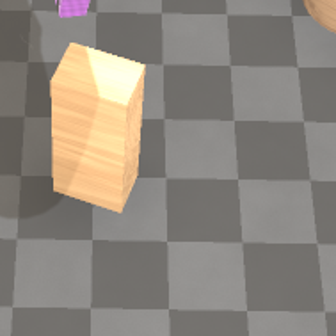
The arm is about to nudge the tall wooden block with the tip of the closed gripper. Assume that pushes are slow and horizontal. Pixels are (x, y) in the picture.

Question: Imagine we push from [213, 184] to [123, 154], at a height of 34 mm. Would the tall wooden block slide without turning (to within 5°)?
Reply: Yes
